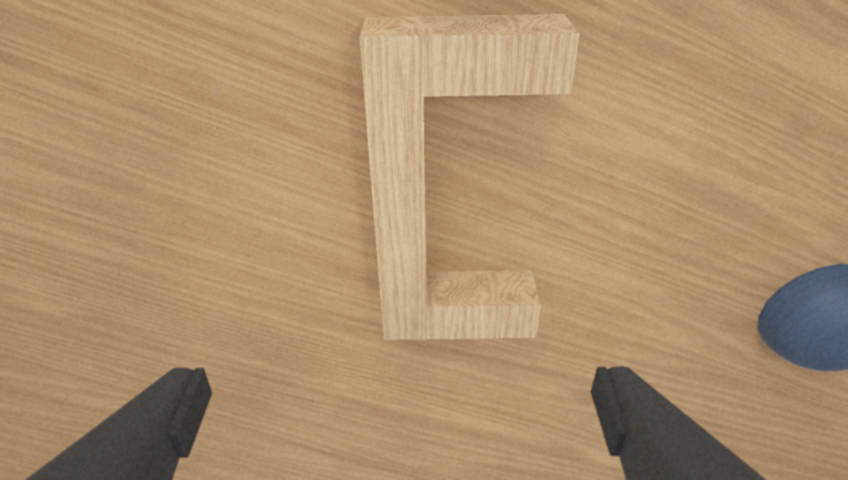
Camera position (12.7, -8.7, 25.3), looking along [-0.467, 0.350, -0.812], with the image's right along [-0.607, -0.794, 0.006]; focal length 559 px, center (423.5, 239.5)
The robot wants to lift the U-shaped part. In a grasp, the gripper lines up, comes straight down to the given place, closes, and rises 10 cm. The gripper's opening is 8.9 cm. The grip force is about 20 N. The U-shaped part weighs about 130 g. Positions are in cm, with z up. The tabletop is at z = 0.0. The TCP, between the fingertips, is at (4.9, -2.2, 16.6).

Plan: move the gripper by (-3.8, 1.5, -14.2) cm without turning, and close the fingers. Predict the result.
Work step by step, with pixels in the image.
Open fingertips: (341, 200) and (527, 200)
Their height above the table: 2.4 cm
Way in: clear.
The fingers overlap it by 0.6 cm from their tips.
Width at the pads: 2.4 cm
Once gripped, the pads press on it head-on.
Weight: about 130 g
Center of mass: (436, 198), 1.9 cm horizontally from the middle of where it's gripped
The pads can hold that.
Answer: It's held firmly, and lifts cleanly.
